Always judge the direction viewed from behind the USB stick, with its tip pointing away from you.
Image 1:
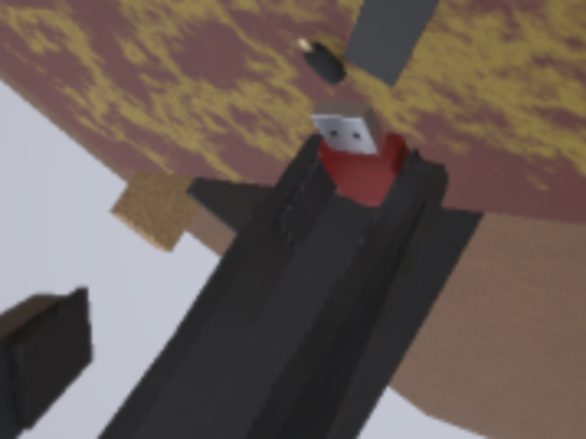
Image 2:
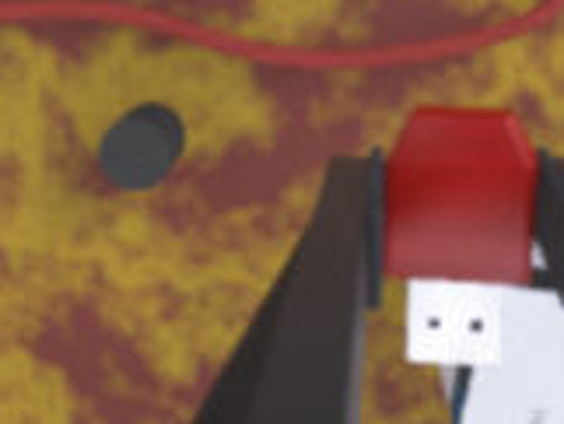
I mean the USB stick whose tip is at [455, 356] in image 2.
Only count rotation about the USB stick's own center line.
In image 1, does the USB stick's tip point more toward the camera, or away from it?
toward
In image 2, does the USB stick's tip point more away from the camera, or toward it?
away
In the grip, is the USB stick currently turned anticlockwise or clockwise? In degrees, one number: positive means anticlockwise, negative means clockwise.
-8
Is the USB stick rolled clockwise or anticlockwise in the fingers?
clockwise
